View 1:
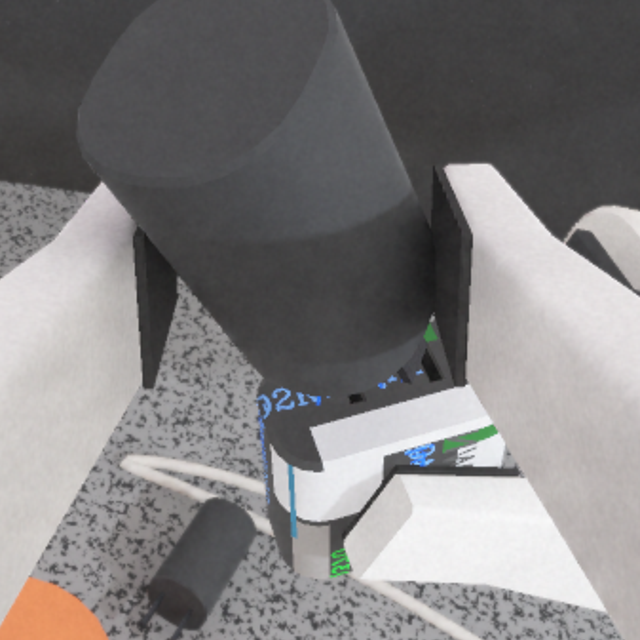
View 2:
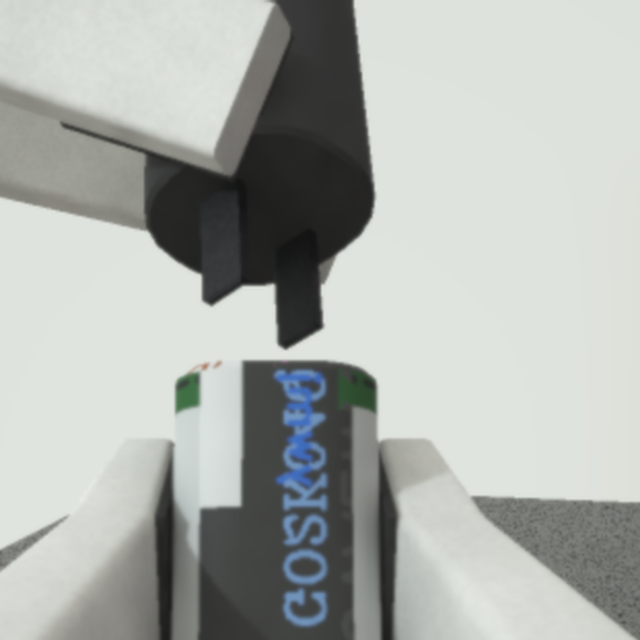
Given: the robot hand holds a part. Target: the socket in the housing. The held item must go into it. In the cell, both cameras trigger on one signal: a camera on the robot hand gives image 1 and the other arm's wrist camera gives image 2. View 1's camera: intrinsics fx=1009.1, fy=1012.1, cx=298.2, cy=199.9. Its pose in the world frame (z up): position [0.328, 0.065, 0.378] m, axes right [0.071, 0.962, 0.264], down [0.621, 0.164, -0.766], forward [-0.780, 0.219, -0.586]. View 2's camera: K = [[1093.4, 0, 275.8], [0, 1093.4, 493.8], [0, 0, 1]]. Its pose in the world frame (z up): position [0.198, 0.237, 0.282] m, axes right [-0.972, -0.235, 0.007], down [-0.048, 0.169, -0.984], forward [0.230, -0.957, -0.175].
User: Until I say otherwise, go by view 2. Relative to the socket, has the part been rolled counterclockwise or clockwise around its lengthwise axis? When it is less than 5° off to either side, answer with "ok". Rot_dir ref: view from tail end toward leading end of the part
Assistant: clockwise

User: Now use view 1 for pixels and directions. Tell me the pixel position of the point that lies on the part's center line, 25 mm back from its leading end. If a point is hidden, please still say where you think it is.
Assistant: x=317, y=259

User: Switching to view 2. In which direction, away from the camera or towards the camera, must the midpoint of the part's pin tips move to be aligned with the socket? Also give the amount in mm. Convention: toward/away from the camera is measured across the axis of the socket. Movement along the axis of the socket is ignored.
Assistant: 4.0 mm towards

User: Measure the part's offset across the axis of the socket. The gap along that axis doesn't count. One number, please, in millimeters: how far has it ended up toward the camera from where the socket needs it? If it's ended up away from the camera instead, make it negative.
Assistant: -4.0 mm

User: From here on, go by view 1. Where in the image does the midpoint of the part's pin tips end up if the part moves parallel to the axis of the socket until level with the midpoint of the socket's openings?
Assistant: x=373, y=398

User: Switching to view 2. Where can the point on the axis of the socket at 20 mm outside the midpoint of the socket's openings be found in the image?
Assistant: x=297, y=227

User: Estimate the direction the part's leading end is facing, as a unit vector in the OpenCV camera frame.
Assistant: [0.04, 0.88, -0.46]

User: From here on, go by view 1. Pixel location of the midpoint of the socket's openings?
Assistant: x=389, y=372

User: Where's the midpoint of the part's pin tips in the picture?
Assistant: x=374, y=354

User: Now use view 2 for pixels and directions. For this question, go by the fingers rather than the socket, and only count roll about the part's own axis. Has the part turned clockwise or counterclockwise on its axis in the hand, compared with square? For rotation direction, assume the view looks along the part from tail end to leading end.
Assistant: clockwise

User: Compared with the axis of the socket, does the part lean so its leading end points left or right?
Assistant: right

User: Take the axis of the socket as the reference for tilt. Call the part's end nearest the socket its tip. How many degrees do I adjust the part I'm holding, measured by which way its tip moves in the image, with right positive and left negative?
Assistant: -3°

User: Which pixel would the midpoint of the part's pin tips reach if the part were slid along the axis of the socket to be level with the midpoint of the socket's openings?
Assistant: x=264, y=404

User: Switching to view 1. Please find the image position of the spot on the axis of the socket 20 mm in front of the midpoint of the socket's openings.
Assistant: x=394, y=284

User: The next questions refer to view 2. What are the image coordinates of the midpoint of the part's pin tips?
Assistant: x=264, y=317

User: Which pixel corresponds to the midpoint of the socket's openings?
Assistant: x=297, y=397

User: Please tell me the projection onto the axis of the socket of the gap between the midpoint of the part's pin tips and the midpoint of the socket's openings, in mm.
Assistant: 10.5

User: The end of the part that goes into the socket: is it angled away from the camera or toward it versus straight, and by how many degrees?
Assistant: Toward the camera, 20°

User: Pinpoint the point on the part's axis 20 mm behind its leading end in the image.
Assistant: x=258, y=189
